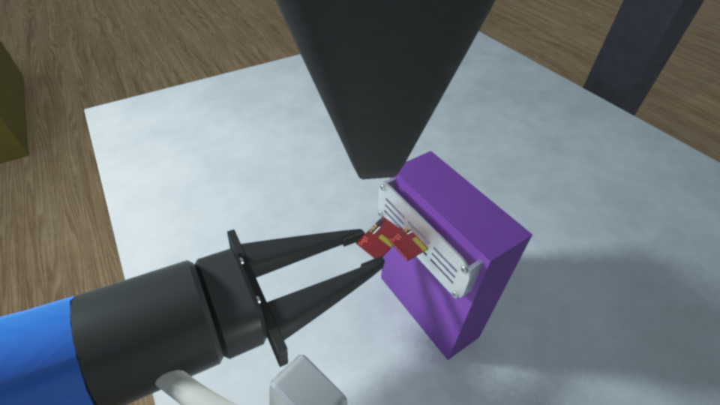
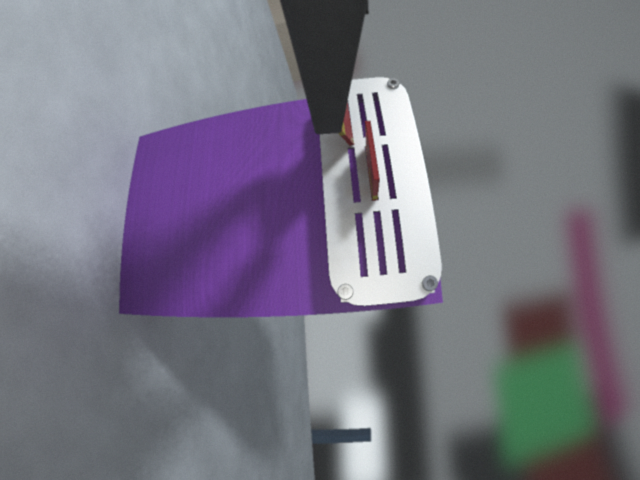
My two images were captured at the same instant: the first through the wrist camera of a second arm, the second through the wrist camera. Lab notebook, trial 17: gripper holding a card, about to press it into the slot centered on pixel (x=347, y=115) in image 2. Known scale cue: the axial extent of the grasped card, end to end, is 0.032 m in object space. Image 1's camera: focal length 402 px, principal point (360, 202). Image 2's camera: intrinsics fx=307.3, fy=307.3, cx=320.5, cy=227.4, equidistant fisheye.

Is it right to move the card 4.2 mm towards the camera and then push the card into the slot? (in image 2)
Not yet. That move goes the wrong way. Swing the card's back end 13.7 degrees right and 11.4 degrees away from the camera, pivoting on its leading end. Shift the card 4.2 mm away from the camera. Then push it straight in.
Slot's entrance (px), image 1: (393, 220)
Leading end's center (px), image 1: (394, 224)
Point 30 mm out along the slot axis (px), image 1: (362, 235)
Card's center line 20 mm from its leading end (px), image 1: (377, 241)
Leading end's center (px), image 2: (348, 120)
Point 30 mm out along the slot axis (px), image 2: (341, 69)
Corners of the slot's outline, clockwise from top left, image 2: (341, 95), (347, 94), (353, 138), (346, 139)
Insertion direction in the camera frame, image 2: [0.14, 0.26, 0.96]
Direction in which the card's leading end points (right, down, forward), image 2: [0.36, 0.05, 0.93]
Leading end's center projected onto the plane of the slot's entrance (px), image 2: (348, 123)
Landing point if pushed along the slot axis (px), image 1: (396, 223)
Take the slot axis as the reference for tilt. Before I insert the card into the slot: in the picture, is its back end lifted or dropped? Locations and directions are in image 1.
Dropped
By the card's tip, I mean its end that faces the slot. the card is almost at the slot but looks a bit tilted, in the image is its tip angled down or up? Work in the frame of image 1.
its tip is angled up.
